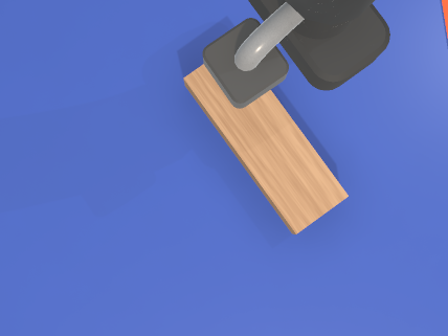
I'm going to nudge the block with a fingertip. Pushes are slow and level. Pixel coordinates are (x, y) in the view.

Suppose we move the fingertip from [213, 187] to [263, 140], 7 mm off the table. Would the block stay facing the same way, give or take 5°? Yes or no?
Yes
